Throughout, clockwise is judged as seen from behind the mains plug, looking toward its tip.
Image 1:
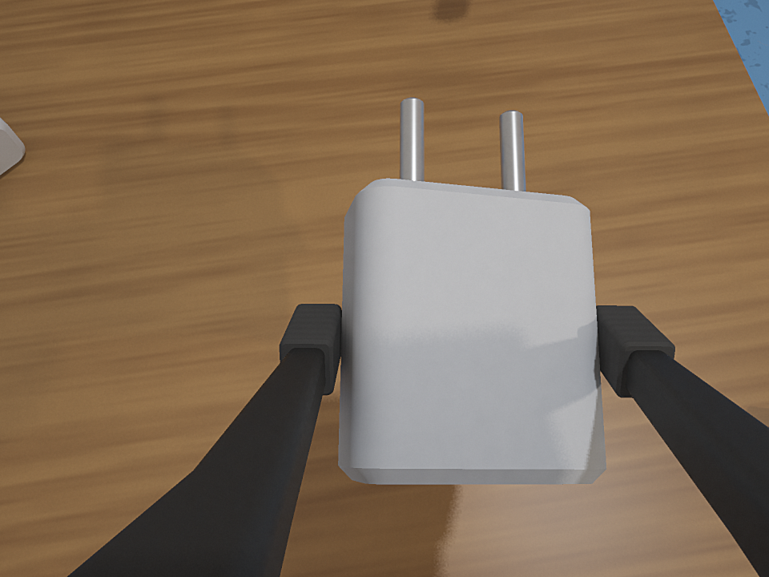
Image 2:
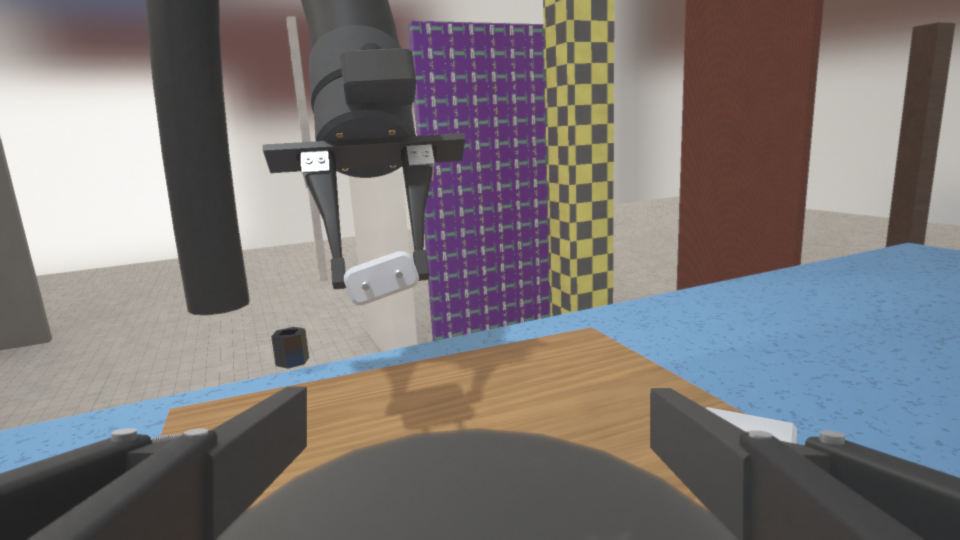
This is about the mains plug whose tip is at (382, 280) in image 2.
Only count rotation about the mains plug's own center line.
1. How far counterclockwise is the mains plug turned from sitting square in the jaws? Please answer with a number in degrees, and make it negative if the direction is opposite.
-14
